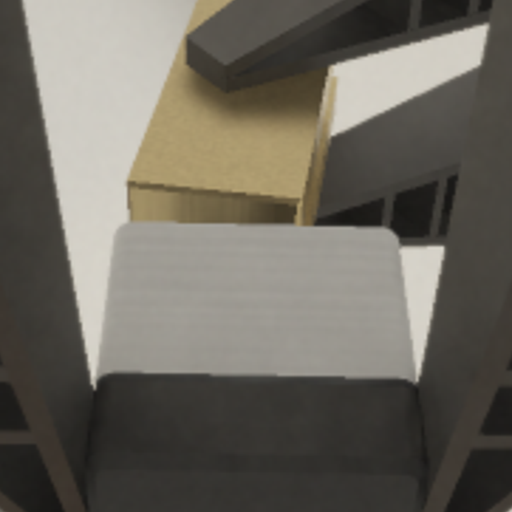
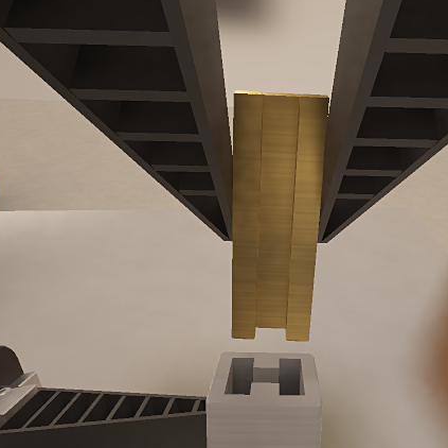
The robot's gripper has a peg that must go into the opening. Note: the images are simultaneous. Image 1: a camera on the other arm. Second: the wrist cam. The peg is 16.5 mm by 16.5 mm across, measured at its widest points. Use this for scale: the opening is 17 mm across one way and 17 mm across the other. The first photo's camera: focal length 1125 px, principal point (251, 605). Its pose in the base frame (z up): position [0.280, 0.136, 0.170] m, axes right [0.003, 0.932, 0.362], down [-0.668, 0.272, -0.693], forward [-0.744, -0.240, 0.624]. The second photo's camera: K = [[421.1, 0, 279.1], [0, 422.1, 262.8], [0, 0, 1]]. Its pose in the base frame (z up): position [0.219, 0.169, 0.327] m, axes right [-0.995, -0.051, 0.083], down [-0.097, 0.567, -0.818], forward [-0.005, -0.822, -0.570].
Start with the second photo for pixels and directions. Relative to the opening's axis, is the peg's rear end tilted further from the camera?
No
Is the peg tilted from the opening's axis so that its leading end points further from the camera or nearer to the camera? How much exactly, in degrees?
8° further
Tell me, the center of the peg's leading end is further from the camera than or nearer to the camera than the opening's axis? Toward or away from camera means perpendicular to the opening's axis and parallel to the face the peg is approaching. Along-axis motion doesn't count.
Further
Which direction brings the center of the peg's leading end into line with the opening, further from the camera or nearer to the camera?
Nearer
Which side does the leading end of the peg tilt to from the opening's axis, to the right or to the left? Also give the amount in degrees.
1° left
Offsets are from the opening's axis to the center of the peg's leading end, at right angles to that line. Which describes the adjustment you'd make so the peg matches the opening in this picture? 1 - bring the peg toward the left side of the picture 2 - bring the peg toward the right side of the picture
1
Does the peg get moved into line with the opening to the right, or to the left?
left
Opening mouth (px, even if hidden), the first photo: (253, 337)
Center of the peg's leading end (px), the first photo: (212, 269)
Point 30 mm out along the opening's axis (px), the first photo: (253, 157)
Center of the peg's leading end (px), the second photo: (270, 321)
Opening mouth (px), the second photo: (265, 375)
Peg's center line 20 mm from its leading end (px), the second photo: (274, 240)
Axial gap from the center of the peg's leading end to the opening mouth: 11 mm
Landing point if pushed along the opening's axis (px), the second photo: (270, 366)
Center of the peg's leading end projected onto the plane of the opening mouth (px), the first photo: (210, 344)
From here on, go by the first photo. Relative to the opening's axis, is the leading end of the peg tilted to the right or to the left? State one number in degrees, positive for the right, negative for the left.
-8
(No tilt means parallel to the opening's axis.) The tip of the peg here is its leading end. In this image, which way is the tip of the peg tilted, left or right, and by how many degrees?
Left, 8 degrees
